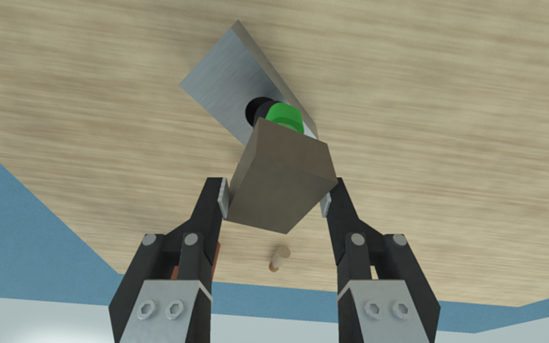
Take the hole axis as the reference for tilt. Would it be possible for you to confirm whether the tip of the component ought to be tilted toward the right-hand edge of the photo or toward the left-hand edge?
It ought to be tilted toward the right-hand edge.
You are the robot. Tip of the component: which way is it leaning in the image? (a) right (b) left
b
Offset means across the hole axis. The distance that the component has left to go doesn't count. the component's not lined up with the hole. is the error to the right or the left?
to the right
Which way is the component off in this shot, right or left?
It's off to the right.
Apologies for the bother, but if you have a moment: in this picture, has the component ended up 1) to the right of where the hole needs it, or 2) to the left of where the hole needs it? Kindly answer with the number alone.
1
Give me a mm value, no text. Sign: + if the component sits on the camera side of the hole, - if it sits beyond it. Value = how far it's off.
4.6
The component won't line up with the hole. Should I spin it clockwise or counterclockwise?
Spin it 27° clockwise.
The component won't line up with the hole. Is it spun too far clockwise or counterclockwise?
It's spun 27° too far counterclockwise.
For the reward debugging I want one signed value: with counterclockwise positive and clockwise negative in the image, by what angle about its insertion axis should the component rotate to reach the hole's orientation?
-27°
